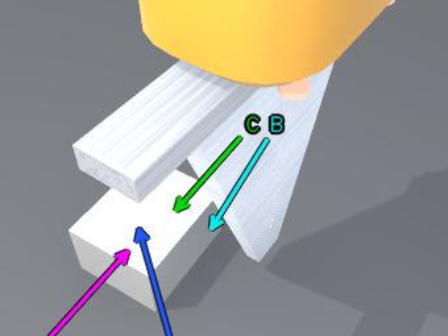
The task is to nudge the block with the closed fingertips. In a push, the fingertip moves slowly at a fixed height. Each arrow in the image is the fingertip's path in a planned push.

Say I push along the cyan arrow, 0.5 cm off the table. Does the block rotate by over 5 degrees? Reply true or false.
true
